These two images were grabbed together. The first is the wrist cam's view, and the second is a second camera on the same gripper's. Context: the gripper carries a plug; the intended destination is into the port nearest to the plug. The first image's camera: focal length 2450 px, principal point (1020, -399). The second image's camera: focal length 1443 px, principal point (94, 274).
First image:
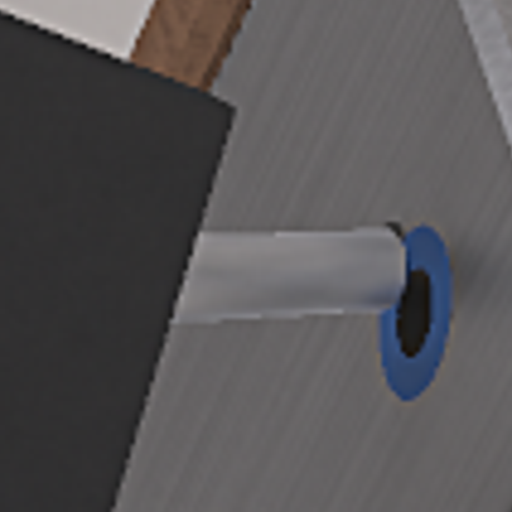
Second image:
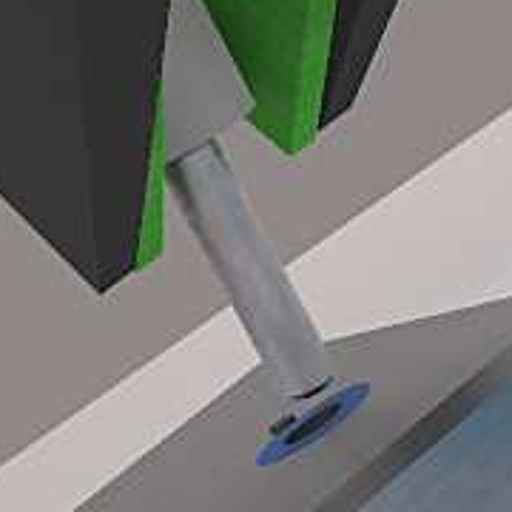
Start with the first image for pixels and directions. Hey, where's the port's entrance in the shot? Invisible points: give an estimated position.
(415, 312)

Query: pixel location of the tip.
(394, 269)

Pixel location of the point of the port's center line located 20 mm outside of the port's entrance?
(16, 297)

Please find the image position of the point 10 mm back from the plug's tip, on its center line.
(216, 277)

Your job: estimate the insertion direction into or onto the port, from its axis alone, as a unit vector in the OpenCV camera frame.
[0.80, 0.20, 0.57]

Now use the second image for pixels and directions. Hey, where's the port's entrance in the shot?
(313, 424)

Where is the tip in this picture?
(312, 388)

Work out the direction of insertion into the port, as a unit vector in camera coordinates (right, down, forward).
[0.59, 0.81, 0.03]

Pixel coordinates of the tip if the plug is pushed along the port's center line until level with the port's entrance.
(326, 408)

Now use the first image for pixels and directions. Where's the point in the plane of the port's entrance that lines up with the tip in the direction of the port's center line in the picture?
(422, 270)

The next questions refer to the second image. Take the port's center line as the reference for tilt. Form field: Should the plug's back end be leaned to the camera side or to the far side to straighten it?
The back end should be leaned 9° to the far side.

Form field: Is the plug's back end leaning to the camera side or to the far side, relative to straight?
The back end leans 9° to the camera side.

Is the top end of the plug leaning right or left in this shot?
Right.

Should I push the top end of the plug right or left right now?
Left

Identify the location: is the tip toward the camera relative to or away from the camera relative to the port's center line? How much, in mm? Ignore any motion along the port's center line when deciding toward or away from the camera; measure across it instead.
Away, 2 mm

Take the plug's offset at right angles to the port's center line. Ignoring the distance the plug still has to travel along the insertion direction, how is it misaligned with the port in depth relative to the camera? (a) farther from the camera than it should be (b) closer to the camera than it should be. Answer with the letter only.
a

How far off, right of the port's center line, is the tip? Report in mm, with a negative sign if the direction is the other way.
1
